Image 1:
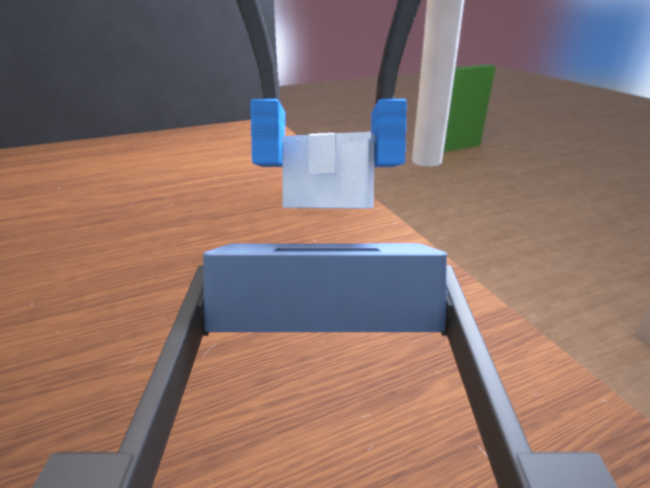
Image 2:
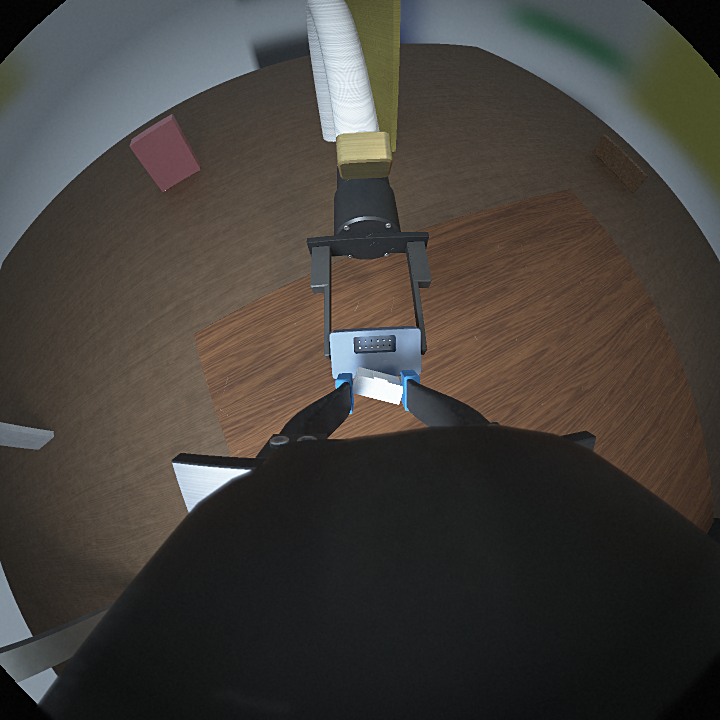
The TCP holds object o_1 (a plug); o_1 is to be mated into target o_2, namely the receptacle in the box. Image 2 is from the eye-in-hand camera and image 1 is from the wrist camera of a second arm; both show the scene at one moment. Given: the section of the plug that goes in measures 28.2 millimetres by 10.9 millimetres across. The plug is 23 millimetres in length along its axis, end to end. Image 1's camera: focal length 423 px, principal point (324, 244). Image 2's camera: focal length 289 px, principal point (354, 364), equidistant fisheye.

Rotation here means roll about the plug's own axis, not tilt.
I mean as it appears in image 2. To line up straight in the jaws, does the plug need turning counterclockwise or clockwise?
Counterclockwise
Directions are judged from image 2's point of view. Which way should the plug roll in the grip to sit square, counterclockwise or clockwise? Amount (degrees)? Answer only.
Counterclockwise, 18°
